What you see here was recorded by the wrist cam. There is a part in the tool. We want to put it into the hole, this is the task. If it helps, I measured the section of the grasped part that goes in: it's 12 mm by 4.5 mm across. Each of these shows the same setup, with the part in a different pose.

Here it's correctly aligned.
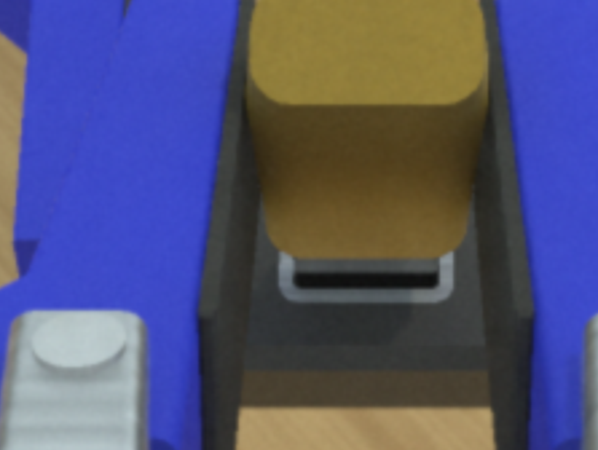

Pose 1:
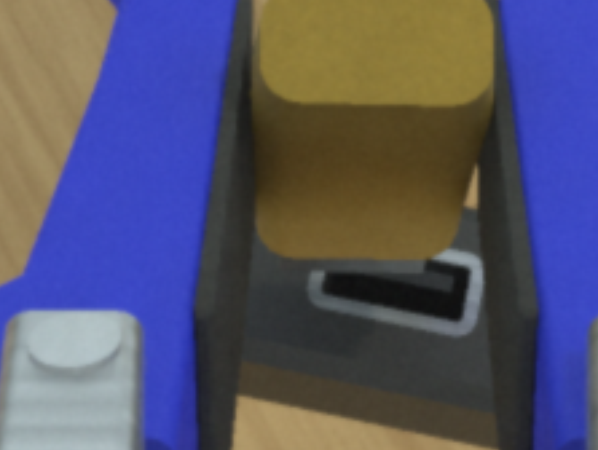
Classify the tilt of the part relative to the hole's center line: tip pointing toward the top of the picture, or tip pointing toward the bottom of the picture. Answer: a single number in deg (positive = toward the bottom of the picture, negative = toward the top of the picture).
0
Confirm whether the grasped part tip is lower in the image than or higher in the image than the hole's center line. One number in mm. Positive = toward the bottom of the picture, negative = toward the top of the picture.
-1.0
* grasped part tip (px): (352, 245)
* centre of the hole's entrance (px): (396, 280)
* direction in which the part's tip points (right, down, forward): [-0.06, 0.45, 0.89]
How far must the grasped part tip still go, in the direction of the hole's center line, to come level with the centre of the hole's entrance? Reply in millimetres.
Can't tell exactly when looking along the axis: probably 1 to 20 mm. A look from the side would help.

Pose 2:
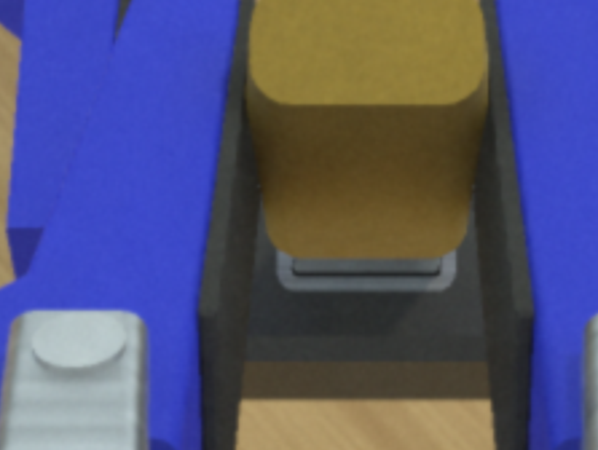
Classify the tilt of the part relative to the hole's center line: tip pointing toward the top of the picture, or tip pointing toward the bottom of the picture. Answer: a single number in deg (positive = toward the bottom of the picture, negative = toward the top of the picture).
0
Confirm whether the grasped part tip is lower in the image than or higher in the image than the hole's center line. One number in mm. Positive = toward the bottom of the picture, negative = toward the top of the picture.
0.0
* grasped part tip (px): (366, 245)
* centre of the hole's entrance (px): (366, 247)
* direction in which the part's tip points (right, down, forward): [-0.02, 0.45, 0.89]
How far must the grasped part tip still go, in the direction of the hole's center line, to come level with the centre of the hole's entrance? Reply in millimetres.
Can't tell exactly when looking along the axis: probably 0 to 13 mm. A look from the side would help.

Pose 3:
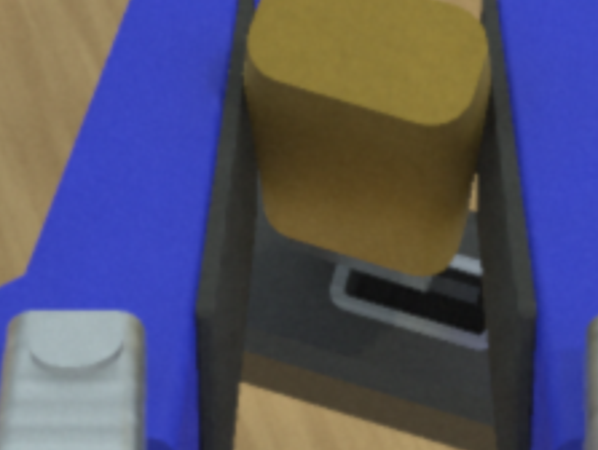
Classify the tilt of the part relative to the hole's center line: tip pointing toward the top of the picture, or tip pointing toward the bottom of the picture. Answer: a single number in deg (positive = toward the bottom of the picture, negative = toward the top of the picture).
1
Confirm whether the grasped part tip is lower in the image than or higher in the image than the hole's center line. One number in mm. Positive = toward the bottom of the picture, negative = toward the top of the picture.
-2.4
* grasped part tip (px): (366, 245)
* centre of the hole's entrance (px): (420, 287)
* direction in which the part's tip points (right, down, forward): [-0.02, 0.45, 0.89]
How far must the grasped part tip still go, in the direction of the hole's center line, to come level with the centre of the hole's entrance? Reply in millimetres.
Can't tell exactly when looking along the axis: probably 0 to 17 mm. A look from the side would help.

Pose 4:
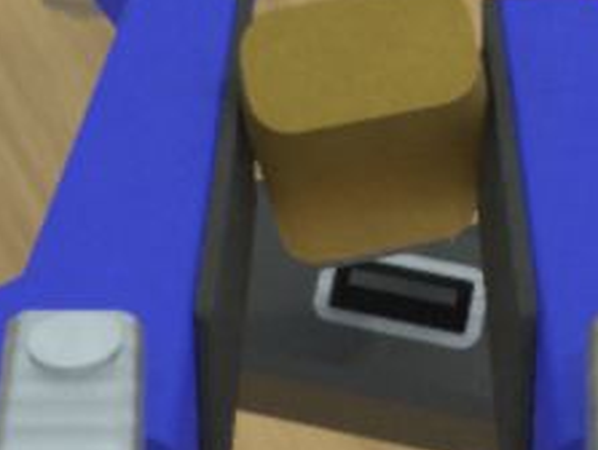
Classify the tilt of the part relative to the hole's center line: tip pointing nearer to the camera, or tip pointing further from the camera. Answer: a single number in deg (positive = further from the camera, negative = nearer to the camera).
5
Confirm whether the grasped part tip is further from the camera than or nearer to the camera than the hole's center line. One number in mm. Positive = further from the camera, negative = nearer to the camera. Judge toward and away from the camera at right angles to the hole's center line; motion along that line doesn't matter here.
1.8
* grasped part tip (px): (378, 232)
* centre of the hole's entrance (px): (401, 294)
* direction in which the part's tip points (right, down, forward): [0.01, 0.41, 0.91]
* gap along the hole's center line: 11.7 mm

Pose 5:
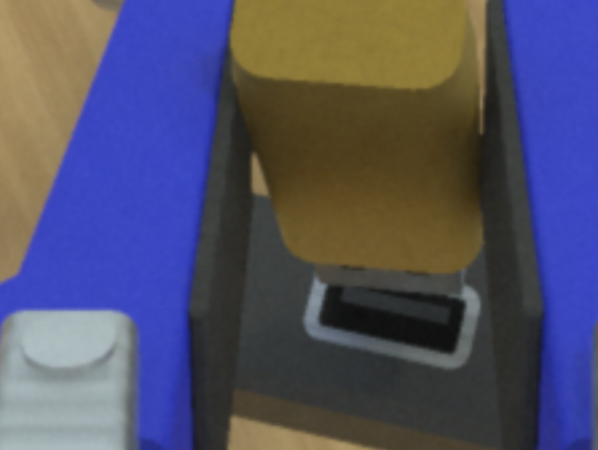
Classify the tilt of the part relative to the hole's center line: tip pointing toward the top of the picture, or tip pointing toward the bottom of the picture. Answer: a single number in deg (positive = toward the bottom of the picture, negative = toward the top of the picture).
3
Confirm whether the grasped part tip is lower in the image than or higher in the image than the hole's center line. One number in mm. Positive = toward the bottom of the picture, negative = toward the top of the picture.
-1.5
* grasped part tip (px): (392, 264)
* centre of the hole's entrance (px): (392, 312)
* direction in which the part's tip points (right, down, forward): [0.05, 0.50, 0.86]
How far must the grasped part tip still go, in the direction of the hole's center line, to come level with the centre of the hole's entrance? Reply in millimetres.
Can't tell exactly when looking along the axis: probably 4 to 23 mm. A look from the side would help.

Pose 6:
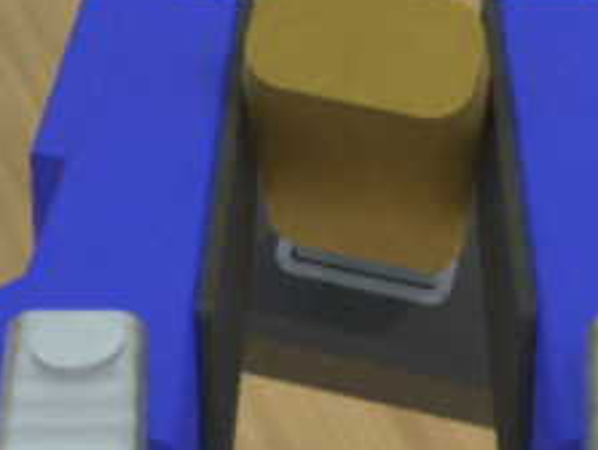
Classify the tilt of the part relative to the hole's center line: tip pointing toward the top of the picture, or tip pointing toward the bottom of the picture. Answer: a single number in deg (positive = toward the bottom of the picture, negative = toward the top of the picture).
0
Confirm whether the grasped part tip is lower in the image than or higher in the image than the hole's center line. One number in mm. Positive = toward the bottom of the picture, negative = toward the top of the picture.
0.1
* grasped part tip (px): (371, 246)
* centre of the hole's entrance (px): (369, 246)
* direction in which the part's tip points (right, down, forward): [-0.01, 0.45, 0.89]
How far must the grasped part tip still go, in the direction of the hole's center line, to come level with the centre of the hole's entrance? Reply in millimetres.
Can't tell exactly when looking along the axis: probably 0 to 12 mm. A look from the side would help.
